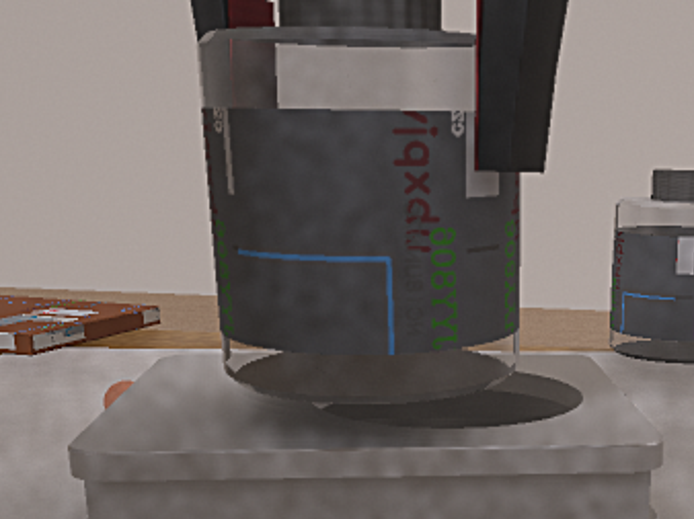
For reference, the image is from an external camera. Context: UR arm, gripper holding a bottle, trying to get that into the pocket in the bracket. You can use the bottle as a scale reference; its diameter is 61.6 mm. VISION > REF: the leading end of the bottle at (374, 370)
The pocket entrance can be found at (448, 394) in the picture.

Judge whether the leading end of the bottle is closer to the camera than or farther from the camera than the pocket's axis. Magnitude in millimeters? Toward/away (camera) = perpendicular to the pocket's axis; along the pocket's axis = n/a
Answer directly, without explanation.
closer, 17.6 mm
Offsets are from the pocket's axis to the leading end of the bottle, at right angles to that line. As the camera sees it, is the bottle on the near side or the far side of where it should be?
the near side
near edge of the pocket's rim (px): (453, 428)
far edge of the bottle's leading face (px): (378, 343)
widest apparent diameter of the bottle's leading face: 274 px
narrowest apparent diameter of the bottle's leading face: 60 px
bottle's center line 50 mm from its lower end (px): (365, 122)
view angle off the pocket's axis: 77.1 deg
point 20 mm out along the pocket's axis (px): (447, 307)
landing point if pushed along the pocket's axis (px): (375, 412)
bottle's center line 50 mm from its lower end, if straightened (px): (368, 122)
